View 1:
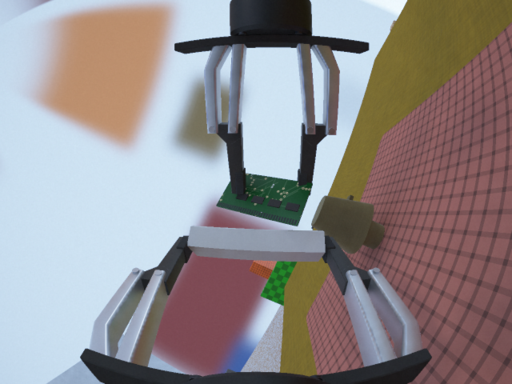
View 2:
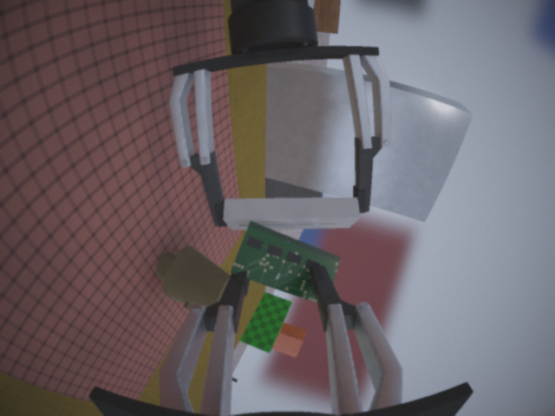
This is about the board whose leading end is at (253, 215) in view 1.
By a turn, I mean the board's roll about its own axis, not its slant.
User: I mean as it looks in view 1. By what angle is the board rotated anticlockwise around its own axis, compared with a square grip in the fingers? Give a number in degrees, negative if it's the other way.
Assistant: 16
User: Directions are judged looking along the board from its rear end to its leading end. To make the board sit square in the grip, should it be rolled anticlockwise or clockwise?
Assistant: Anticlockwise
